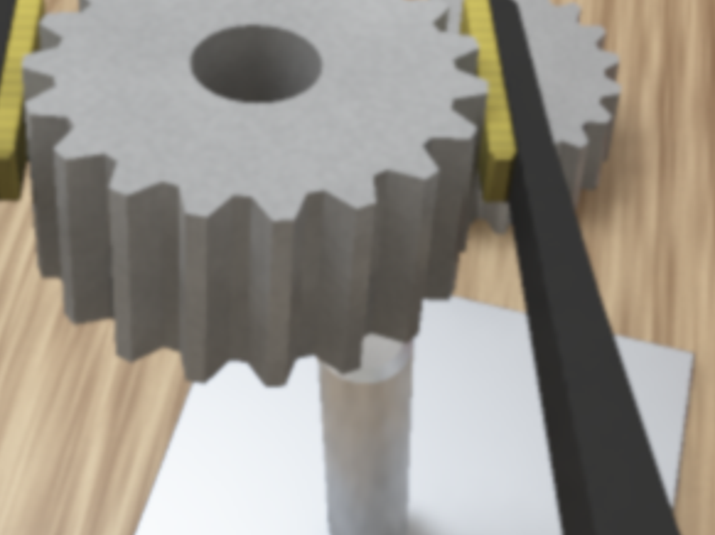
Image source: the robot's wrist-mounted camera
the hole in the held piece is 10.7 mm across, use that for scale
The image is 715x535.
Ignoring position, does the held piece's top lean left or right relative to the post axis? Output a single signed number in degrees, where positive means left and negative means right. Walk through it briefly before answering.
Lower end at [251, 221]
10 mm back along its center line: [254, 131]
If it were straight, that would be at [243, 153]
The difference has a component of 11.0 px right
At about 12.15 px/mm, that's 11.0 / 12.15 = 0.9 mm
Its top leans asin(0.9 / 10) = 5° that way, so its lower end points left
Answer: -5

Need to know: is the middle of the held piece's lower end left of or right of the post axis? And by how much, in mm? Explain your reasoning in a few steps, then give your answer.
Lower end at [251, 221], post at [365, 333]
Gap along the axis ≈ 31.4 mm
Pushed straight on, it lands at [270, 394]
Its miss has a component of 97.8 px left
Scale that way ≈ 9.65 px/mm
Offset = 97.8 / 9.65 = 10.1 mm
Answer: left, 10.1 mm

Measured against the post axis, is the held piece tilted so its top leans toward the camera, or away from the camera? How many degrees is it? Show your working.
Lower end at [251, 221]
10 mm back along its center line: [254, 131]
If it were straight, that would be at [243, 153]
The difference has a component of 23.3 px away from the camera
At about 9.77 px/mm, that's 23.3 / 9.77 = 2.4 mm
Its top leans asin(2.4 / 10) = 14° that way, so its lower end points toward the camera
Answer: away, 14 degrees

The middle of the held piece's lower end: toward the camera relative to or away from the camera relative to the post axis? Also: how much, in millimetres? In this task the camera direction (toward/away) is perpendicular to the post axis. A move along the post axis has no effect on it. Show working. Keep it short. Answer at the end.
Lower end at [251, 221], post at [365, 333]
Gap along the axis ≈ 31.4 mm
Pushed straight on, it lands at [270, 394]
Its miss has a component of 54.5 px toward the camera
Scale that way ≈ 8.76 px/mm
Offset = 54.5 / 8.76 = 6.2 mm
Answer: toward, 6.2 mm

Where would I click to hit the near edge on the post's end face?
[368, 368]

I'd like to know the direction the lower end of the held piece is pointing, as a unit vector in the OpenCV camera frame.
[-0.04, 0.84, 0.54]

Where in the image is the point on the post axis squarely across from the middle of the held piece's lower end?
[362, 156]

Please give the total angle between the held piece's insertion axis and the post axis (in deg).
15 degrees
